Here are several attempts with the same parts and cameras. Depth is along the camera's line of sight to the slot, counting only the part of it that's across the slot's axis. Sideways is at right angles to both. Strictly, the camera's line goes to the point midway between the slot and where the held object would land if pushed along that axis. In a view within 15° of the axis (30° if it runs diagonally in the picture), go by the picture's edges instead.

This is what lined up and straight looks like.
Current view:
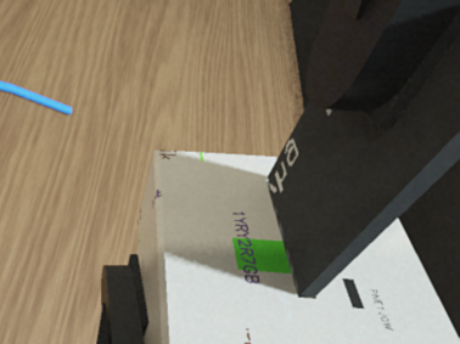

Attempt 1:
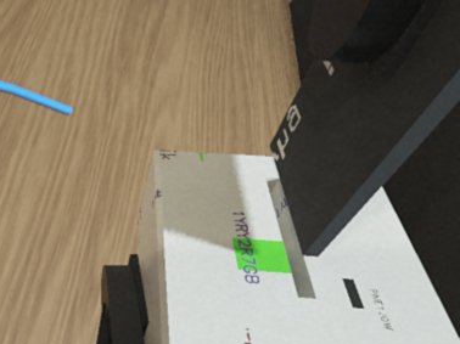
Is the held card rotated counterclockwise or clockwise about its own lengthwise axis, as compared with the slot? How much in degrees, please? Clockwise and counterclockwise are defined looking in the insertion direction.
0°

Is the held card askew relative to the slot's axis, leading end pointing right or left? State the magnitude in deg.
0°

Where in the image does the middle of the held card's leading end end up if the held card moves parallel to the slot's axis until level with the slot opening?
(282, 208)

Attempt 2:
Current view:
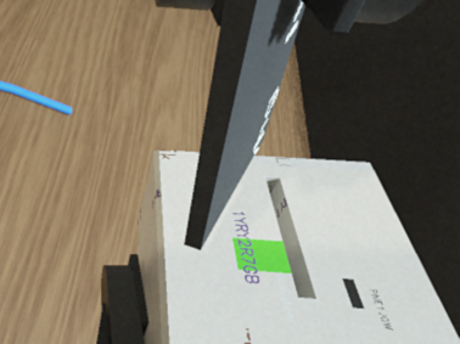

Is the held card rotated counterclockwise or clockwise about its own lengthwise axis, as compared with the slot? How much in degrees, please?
Clockwise, 27°

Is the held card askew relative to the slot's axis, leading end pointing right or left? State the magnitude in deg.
Right, 8°

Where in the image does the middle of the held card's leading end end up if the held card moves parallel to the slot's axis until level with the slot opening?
(206, 233)

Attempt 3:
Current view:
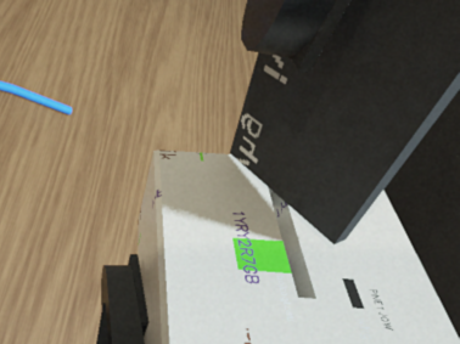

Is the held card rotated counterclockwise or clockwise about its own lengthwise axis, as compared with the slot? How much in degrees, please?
Counterclockwise, 29°

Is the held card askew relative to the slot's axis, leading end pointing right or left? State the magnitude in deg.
Right, 5°

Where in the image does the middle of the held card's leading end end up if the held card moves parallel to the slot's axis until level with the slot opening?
(277, 199)

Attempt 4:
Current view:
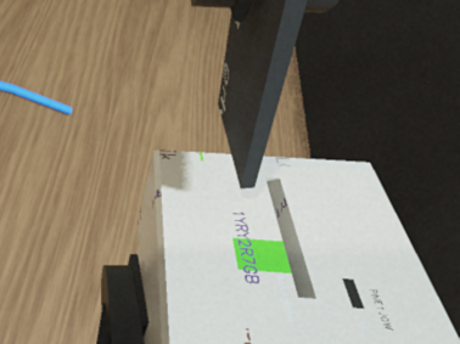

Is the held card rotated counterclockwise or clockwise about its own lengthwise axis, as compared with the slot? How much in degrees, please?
Counterclockwise, 1°

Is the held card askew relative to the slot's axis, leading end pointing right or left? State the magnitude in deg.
Right, 10°

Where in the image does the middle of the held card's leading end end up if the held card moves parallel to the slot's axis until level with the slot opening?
(227, 157)

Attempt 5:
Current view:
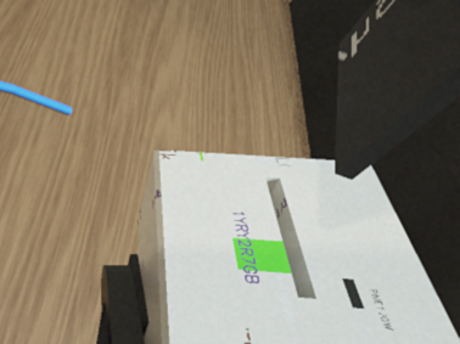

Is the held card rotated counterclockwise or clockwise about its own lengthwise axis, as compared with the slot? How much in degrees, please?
Clockwise, 12°

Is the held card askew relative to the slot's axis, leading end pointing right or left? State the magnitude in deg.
Left, 13°

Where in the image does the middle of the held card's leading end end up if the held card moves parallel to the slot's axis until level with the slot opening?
(279, 206)

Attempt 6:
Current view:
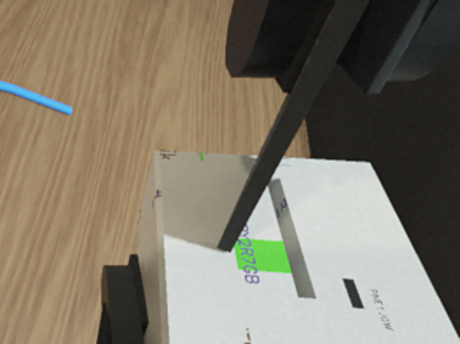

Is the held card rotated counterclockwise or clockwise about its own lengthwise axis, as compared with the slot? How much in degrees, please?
Clockwise, 24°

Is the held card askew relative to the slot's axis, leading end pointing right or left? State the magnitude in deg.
Right, 1°

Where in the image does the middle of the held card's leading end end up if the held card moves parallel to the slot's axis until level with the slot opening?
(244, 201)

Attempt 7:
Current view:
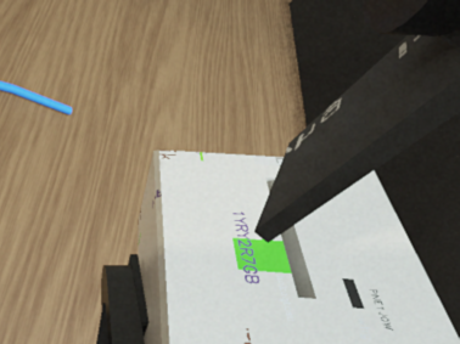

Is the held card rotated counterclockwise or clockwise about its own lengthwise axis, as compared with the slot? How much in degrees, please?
Clockwise, 27°

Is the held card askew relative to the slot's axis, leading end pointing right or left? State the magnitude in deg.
Left, 19°

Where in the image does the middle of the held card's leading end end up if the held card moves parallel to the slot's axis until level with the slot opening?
(248, 236)
